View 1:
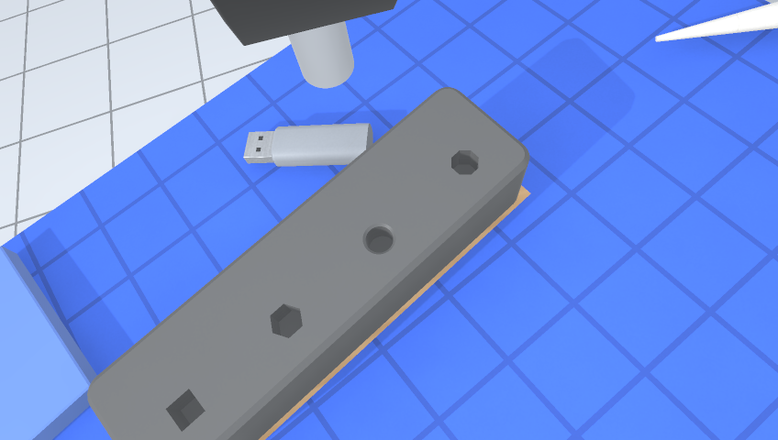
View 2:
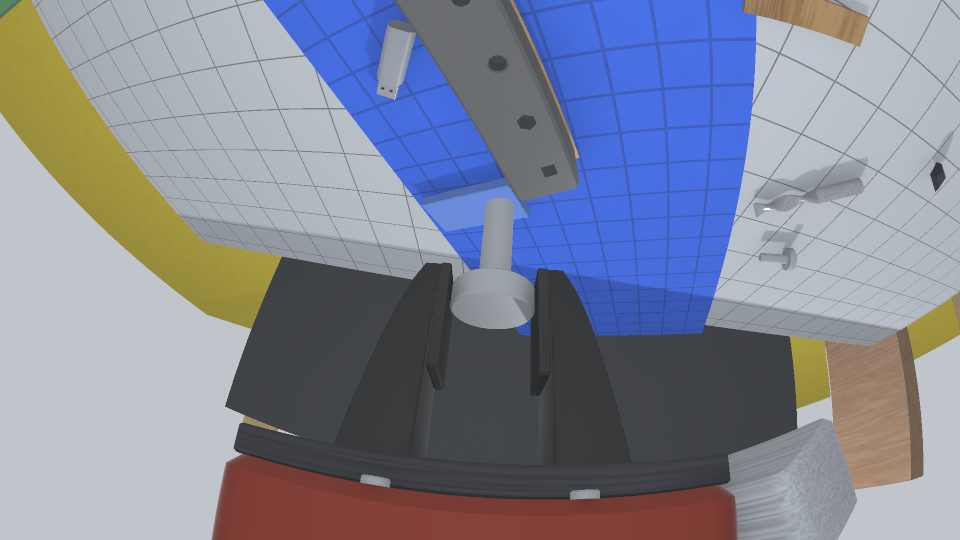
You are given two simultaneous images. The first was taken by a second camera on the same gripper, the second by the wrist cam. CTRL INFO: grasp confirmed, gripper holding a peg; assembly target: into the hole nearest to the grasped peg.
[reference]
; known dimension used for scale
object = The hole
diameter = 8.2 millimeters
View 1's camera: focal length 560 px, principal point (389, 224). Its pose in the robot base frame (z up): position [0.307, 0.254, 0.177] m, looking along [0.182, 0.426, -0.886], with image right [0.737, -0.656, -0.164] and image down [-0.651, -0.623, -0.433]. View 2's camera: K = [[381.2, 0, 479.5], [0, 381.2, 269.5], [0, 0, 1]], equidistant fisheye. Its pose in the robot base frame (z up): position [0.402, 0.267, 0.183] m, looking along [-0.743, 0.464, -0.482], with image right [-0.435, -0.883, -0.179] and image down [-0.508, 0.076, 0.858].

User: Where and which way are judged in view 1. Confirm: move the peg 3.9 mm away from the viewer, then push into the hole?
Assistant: Yes. It's already straight, so go ahead.
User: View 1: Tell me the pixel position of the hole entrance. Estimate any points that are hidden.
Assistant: (379, 238)
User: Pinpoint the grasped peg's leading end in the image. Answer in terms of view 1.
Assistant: (329, 70)
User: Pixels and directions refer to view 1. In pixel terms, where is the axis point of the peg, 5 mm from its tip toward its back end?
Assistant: (322, 48)
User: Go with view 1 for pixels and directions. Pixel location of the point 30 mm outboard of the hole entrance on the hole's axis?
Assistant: (366, 197)
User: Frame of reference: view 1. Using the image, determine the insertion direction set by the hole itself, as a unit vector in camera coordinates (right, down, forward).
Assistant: [0.08, 0.35, 0.93]
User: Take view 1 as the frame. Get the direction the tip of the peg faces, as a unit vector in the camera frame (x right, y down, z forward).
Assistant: [0.09, 0.37, 0.93]
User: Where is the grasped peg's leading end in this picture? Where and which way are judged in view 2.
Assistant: (500, 204)
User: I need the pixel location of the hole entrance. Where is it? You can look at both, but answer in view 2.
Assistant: (497, 64)
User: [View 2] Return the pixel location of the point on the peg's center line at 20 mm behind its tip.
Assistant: (495, 264)
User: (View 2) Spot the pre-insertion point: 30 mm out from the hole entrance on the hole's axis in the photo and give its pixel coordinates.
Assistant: (494, 98)
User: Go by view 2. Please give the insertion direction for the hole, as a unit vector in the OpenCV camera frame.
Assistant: [0.07, -0.84, 0.54]
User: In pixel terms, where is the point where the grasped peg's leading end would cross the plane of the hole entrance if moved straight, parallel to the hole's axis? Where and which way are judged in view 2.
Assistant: (506, 64)
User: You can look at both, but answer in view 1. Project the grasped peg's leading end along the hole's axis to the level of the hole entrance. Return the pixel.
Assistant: (383, 250)
